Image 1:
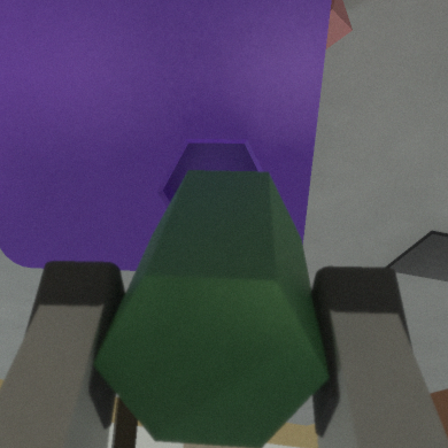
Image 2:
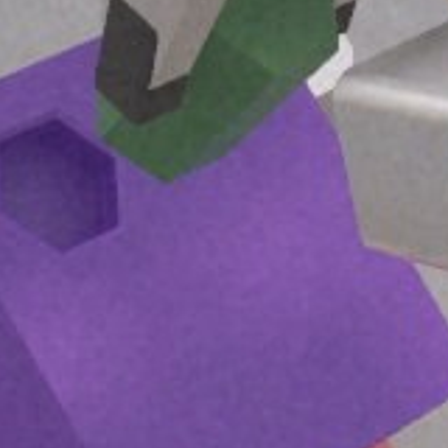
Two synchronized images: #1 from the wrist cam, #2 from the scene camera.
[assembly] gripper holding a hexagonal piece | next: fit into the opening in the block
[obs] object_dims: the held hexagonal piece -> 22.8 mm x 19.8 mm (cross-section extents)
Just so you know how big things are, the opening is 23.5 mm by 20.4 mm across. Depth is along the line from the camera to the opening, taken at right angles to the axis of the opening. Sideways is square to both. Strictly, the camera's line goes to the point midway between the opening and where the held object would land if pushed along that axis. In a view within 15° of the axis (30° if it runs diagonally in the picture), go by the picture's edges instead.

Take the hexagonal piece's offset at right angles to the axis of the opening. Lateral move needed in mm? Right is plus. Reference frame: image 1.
-2.6 mm
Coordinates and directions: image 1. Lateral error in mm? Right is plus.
2.6 mm
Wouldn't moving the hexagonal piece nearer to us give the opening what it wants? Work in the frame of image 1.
No
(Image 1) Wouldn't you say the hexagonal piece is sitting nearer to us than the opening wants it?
Yes
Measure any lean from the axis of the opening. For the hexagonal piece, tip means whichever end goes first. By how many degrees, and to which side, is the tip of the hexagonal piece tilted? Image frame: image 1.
2° to the right
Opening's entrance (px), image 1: [215, 192]
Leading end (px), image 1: [226, 236]
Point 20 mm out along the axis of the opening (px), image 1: [211, 224]
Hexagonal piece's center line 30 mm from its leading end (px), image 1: [212, 344]
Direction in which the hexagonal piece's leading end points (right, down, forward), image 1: [0.10, -0.54, 0.83]
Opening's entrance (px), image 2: [61, 182]
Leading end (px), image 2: [159, 113]
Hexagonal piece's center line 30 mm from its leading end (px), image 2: [255, 17]
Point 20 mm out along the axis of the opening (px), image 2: [111, 130]
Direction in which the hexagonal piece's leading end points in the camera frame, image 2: [-0.44, 0.30, 0.85]
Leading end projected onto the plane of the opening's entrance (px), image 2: [60, 212]
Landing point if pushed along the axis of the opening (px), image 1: [229, 173]
